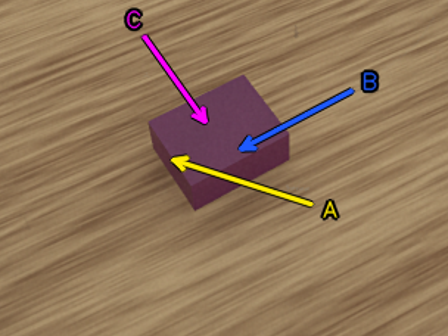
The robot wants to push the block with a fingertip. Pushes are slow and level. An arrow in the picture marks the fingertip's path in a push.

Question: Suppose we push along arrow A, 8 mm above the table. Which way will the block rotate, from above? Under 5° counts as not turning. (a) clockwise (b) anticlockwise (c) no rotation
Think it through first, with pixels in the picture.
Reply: The push goes from [310, 204] to [173, 159].
In the picture, it goes mostly left.
The center of mass is at [219, 141].
The push's line passes below the center of mass.
Pushing left, below the center of mass, turns it clockwise.
Answer: a
